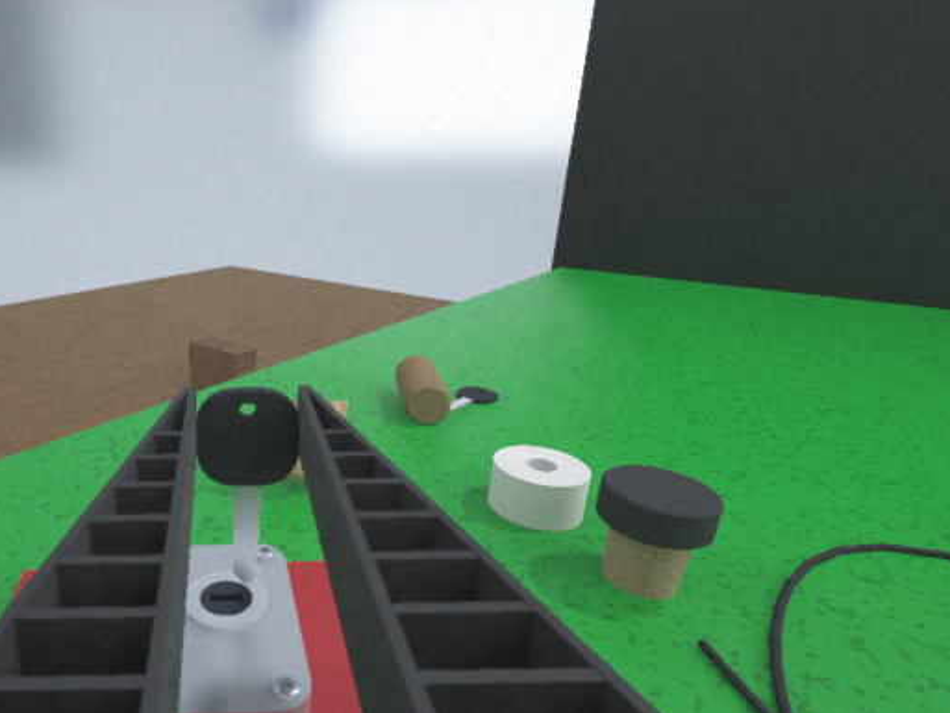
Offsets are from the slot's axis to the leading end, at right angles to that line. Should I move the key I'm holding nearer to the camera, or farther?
I should move it nearer.

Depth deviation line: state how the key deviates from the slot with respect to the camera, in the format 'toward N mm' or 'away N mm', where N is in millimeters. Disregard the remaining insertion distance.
away 5.4 mm

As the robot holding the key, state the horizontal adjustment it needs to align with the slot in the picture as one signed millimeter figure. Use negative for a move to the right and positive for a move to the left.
+5.4 mm

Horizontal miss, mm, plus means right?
5.4 mm

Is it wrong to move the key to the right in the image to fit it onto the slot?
Yes
